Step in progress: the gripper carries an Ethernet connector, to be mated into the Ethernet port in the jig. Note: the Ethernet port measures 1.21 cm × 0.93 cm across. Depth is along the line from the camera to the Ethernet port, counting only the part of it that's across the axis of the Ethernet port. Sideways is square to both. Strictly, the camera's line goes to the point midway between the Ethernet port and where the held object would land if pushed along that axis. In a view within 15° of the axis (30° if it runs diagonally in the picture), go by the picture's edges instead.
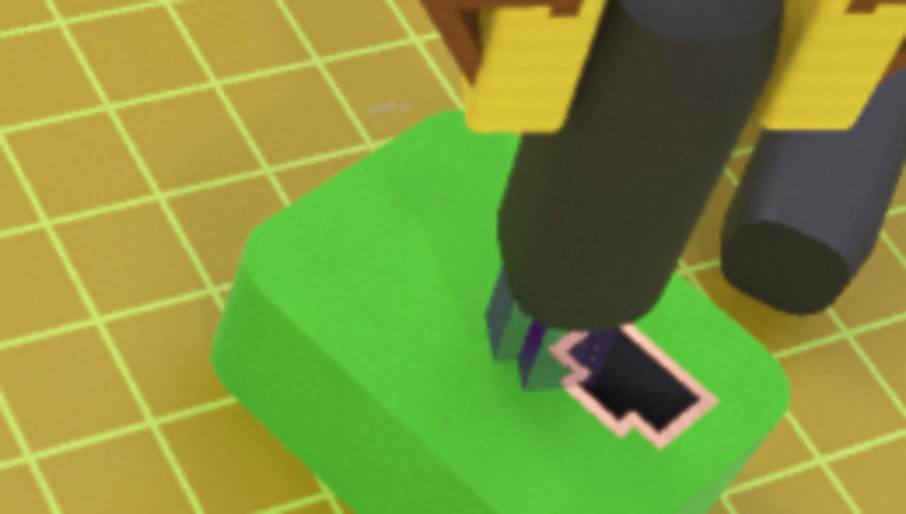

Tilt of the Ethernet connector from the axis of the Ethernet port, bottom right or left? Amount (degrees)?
4 deg right

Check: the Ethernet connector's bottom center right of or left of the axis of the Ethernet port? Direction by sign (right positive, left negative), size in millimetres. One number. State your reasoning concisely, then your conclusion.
Bottom at (546, 335), Ethernet port at (633, 375)
Gap along the axis ≈ 4.2 mm
Pushed straight in, it lands at (531, 361)
Its miss has a component of 94.6 px left
Scale that way ≈ 10.49 px/mm
Offset = 94.6 / 10.49 = 9.0 mm
Answer: -9.0

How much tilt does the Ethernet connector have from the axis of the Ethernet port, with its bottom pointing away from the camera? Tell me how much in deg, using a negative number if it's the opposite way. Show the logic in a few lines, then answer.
Bottom at (546, 335)
30 mm back along its center line: (616, 157)
If it were straight, that would be at (673, 112)
The difference has a component of 59.3 px toward the camera
At about 8.48 px/mm, that's 59.3 / 8.48 = 7.0 mm
Its top leans asin(7.0 / 30) = 13° that way, so its bottom points away from the camera
Answer: 13

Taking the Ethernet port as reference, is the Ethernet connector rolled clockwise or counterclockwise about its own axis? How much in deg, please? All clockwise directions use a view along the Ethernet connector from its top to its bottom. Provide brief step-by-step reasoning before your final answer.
Across its bottom, its midline runs from (500, 339) to (592, 330)
Matched to the Ethernet port, that would run from (513, 363) to (578, 307)
So it's rolled about 37° clockwise
Answer: 37 deg clockwise

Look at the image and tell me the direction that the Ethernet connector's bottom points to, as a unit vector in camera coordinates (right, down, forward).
[0.01, 0.37, 0.93]
